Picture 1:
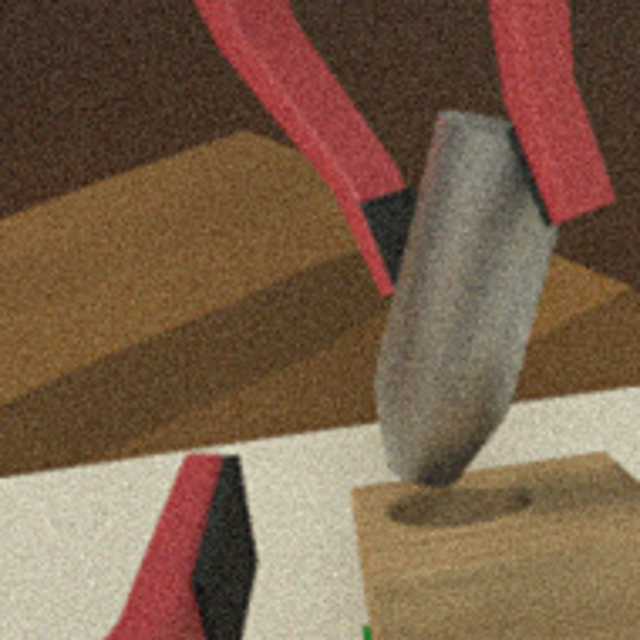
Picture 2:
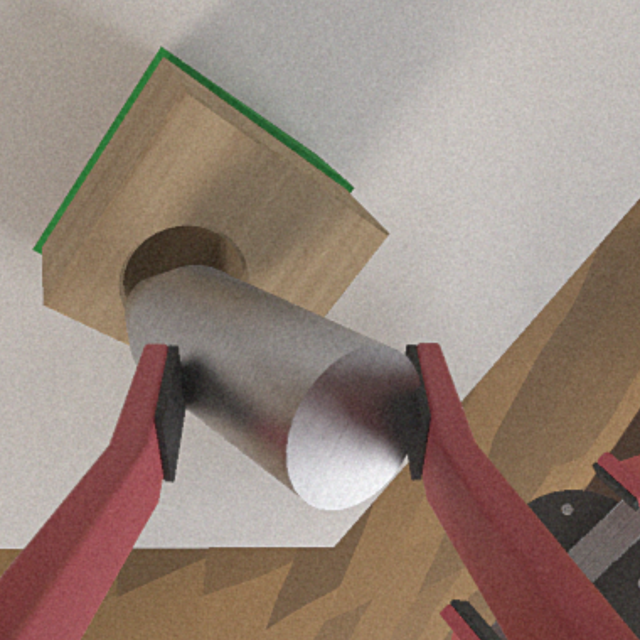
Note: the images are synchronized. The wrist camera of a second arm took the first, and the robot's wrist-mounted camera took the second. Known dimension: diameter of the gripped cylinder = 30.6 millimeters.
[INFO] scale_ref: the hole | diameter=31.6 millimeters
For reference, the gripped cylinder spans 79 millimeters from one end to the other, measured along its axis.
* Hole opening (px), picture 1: [460, 503]
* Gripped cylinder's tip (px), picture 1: [422, 471]
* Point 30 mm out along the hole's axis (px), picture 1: [445, 372]
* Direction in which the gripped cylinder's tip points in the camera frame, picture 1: [-0.26, 0.90, 0.35]
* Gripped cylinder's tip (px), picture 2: [155, 308]
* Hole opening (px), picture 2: [185, 283]
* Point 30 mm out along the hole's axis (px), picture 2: [206, 341]
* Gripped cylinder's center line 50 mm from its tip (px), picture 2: [265, 373]
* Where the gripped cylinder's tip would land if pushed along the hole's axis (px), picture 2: [152, 295]
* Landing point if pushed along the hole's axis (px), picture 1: [425, 501]
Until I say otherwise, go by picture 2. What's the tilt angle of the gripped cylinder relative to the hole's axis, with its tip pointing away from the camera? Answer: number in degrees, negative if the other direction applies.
5
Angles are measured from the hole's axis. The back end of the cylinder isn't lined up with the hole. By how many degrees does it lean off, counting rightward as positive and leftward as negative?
+21°
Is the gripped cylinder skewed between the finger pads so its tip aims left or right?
Left
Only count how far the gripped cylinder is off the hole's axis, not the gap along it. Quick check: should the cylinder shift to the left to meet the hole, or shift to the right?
It should shift to the right.
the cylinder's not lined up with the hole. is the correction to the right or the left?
to the right
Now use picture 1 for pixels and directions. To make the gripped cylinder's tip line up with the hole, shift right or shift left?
Right
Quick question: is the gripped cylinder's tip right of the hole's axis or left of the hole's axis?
Left
